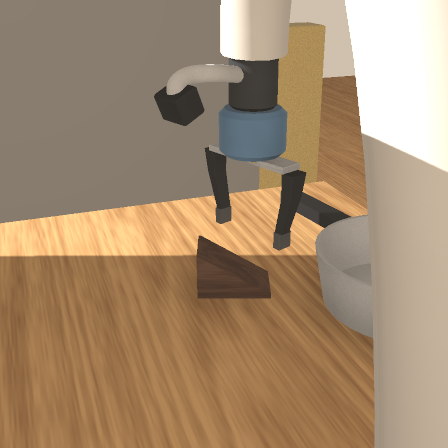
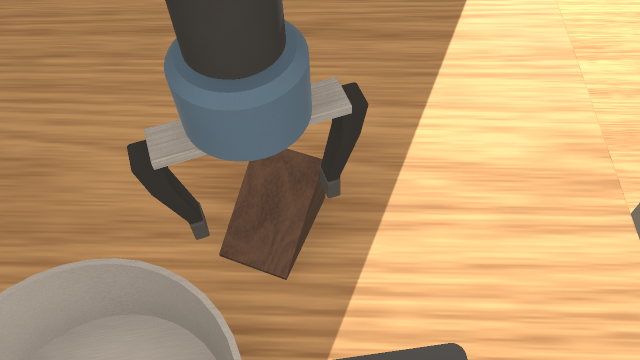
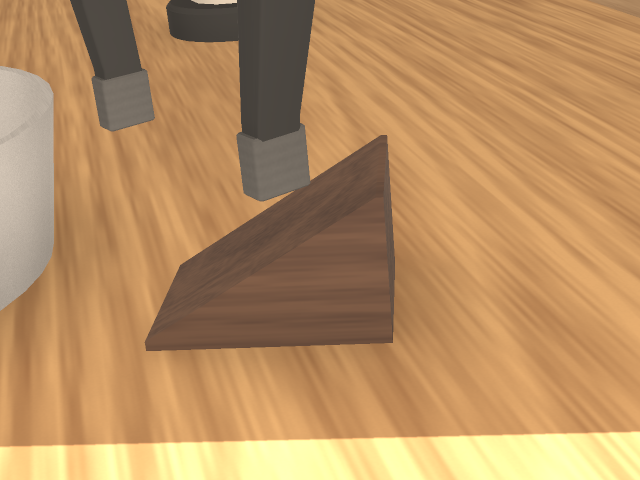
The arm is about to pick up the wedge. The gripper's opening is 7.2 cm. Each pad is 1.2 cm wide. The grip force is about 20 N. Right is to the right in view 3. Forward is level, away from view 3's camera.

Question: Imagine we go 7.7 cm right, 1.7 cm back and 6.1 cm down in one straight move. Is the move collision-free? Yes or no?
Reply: No
